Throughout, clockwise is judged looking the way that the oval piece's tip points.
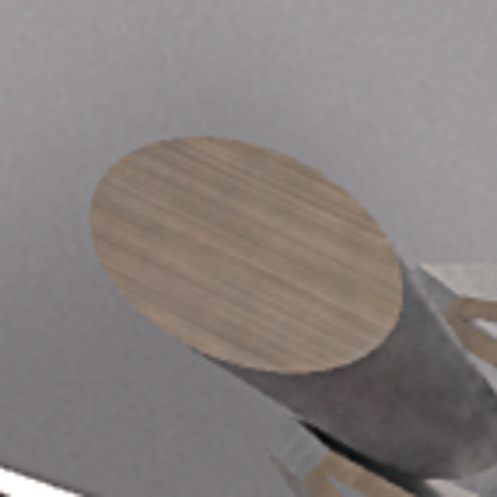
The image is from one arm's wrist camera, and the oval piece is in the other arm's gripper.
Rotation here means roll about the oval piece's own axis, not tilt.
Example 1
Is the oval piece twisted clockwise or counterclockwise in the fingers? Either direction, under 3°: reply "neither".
Clockwise
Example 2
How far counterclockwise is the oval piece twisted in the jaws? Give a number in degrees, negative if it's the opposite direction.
-12
